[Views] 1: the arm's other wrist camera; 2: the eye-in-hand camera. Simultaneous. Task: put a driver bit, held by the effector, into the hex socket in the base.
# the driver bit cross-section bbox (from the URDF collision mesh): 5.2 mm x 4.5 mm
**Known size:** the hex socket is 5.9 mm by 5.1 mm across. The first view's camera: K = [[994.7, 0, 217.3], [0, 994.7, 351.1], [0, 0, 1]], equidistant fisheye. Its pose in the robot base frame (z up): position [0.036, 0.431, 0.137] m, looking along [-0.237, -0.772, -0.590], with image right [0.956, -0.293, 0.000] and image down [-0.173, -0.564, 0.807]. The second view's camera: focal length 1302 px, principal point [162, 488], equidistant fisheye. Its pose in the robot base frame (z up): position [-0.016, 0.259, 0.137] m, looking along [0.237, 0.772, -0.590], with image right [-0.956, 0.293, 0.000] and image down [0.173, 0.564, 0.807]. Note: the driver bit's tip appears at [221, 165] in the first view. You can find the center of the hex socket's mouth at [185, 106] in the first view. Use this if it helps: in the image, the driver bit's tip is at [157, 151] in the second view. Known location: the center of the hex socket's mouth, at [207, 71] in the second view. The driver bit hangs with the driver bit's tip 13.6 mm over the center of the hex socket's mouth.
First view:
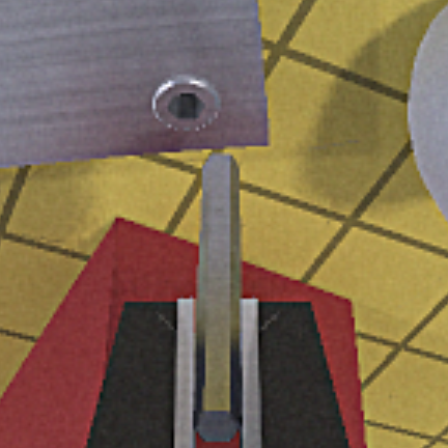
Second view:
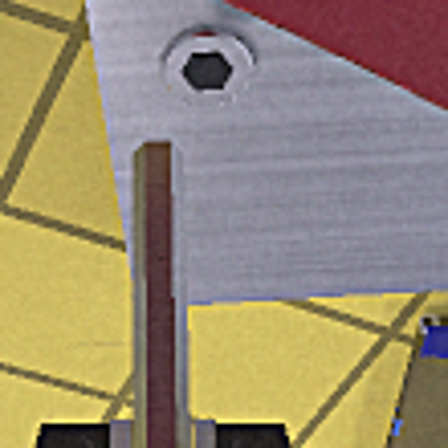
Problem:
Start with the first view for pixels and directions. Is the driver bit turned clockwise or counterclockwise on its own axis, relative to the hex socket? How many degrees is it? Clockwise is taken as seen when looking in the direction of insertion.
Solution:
clockwise, 6 deg
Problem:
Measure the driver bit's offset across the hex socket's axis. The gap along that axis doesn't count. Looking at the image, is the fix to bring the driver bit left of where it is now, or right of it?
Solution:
The fix is to bring it left.
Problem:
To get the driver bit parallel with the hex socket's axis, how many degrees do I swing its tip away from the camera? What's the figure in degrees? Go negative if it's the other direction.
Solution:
-12
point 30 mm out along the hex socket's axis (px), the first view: [180, 254]
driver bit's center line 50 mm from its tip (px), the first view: [216, 423]
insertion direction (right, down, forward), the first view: [0.00, -0.81, 0.59]
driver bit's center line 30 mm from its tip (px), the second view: [161, 415]
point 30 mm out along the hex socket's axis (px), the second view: [215, 261]
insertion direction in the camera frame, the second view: [0.00, -0.81, 0.59]
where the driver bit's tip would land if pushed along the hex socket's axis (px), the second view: [158, 74]
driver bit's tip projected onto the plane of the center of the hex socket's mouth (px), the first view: [221, 104]
